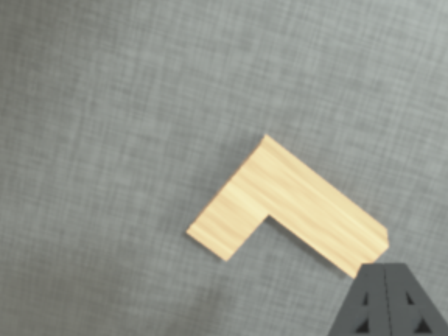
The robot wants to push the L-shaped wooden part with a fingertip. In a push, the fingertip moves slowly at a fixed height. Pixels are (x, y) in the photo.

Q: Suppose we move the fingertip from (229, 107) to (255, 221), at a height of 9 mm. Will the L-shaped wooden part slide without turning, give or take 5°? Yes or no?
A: No
